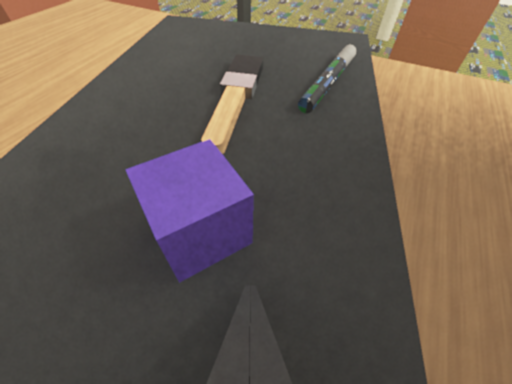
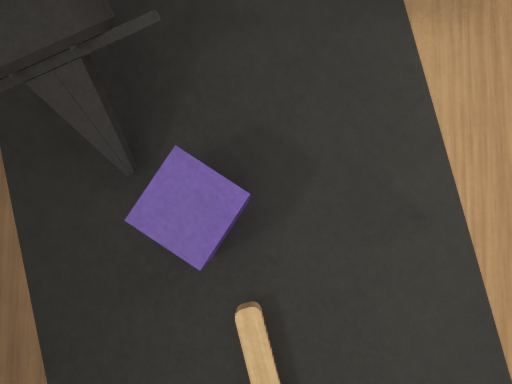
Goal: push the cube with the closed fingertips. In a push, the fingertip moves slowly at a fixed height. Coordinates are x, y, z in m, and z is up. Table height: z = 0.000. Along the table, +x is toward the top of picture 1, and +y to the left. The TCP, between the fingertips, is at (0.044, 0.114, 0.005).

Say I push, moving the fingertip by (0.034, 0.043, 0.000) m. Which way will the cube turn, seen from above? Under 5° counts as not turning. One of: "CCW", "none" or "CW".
CW

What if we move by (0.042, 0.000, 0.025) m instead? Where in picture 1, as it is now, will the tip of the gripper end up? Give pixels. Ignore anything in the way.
(251, 207)

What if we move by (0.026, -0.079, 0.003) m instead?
(383, 251)
